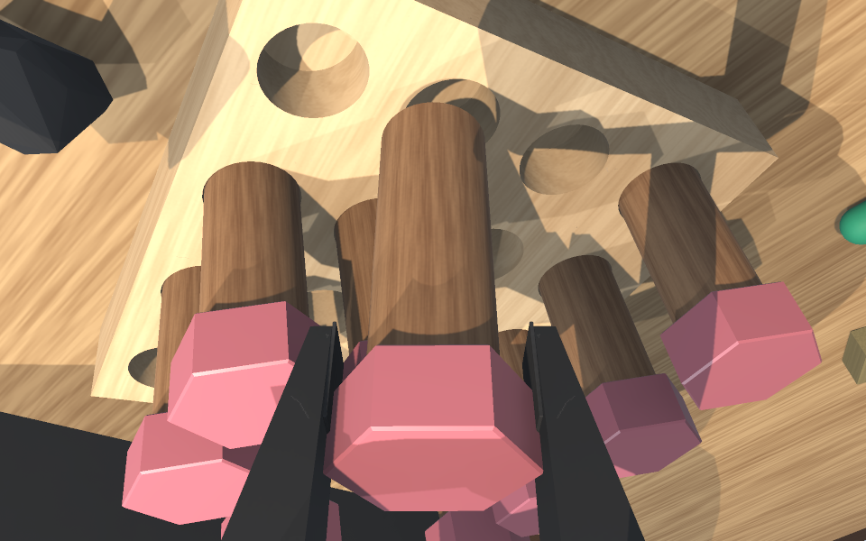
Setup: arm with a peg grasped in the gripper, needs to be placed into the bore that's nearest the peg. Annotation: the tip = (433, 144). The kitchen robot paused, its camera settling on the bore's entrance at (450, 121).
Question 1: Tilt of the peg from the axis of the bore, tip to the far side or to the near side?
far side
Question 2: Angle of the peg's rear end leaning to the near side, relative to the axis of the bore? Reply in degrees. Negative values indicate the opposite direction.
2
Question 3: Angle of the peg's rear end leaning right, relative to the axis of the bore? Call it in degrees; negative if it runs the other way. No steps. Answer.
-9
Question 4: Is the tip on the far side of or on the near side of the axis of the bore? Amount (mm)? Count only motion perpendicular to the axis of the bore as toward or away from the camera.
near side, 4.8 mm
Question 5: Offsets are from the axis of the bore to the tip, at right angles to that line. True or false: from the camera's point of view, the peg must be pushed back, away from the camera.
True
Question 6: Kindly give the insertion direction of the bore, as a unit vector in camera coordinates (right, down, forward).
[-0.17, -0.76, 0.63]
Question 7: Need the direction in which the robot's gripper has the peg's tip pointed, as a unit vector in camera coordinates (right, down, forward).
[0.00, -0.77, 0.64]
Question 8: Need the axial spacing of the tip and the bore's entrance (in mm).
11.7 mm
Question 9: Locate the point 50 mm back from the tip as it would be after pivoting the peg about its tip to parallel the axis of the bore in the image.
(479, 320)
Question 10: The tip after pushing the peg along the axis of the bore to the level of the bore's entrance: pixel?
(424, 112)
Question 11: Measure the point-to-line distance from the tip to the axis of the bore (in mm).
7.3 mm
